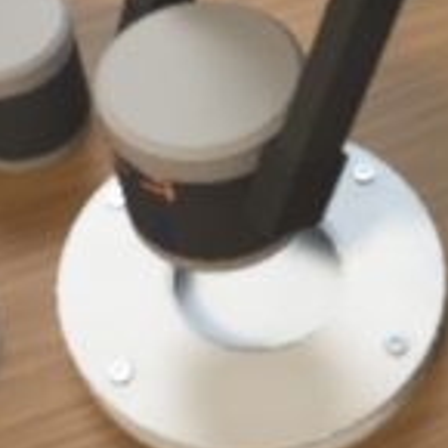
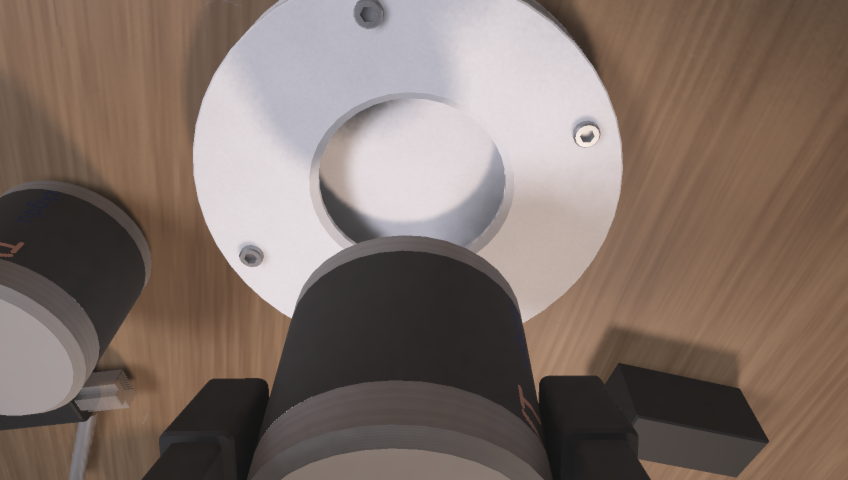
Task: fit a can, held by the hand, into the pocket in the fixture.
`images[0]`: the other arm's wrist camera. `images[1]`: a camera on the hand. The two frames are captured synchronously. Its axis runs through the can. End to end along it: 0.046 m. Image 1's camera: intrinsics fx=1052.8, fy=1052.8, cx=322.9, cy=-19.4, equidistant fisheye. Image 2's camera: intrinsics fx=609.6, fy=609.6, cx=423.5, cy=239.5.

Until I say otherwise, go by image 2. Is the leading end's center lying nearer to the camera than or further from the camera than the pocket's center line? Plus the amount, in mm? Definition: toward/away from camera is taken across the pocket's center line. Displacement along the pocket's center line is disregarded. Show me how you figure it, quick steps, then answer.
Image 2: leading end at [408, 322], pocket at [411, 190]
Image 1: leading end at [219, 198], pocket at [257, 270]
Let g be the gap along the axis, d the offset away from image 2's camera, and s the offset to the right in image 2
s ≈ 0.4 mm
In image 2 it looks 26.9 mm out along the axis: 0.49 g + 0.87 d = 26.9
In image 1 it looks 18.4 mm out along the axis: 0.53 g - 0.36 d - 0.77 s = 18.4
Solving: g = 40.7 mm, d = 8.0 mm
Final answer: Further, 8.0 mm
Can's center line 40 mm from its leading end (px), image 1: [202, 89]
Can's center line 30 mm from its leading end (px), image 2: [403, 445]
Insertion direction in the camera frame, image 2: [0.01, -0.56, 0.83]
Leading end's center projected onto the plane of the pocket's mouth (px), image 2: [412, 217]
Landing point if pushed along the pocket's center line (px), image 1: [233, 284]
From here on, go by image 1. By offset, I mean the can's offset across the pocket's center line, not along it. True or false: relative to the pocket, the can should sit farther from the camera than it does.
True
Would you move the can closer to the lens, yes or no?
No
